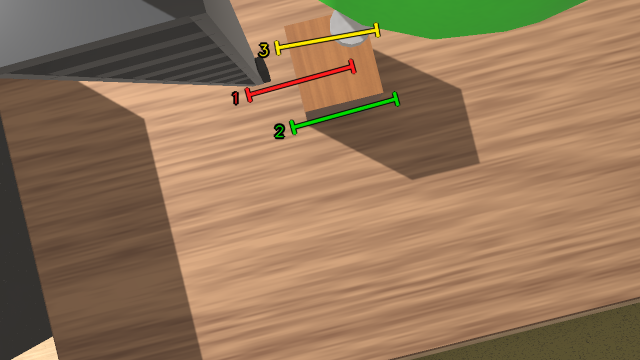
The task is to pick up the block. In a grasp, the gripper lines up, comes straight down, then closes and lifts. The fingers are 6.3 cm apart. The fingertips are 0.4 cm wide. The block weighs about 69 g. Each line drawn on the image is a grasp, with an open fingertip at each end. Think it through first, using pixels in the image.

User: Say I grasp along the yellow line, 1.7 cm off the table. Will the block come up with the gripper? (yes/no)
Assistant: Open fingertips: (277, 47) and (376, 30)
Way in: clear.
The fingers overlap it by 3.8 cm from their tips.
Width at the pads: 4.3 cm
Once gripped, the pads press on it head-on.
Weight: about 69 g
Center of mass: (332, 72), 2.4 cm horizontally from the middle of where it's gripped
The pads can hold that.
Answer: yes
